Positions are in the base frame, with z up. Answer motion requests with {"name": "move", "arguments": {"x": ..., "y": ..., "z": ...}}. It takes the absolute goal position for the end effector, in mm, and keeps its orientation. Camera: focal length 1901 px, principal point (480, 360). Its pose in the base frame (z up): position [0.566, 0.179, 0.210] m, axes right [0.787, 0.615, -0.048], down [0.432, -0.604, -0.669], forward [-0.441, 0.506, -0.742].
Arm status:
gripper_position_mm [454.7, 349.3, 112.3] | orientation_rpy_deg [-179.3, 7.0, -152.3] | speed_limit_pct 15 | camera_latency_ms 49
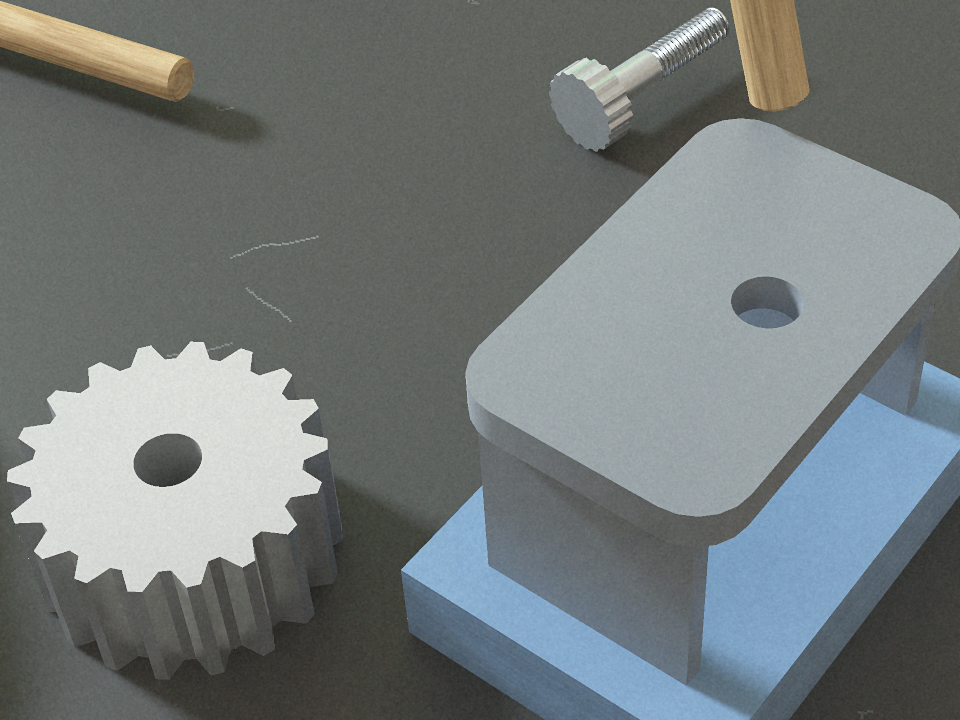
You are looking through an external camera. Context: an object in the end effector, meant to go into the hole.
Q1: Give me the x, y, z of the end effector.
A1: [454.7, 349.3, 112.3]
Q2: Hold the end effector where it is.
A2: {"name": "move", "arguments": {"x": 454.7, "y": 349.3, "z": 112.3}}
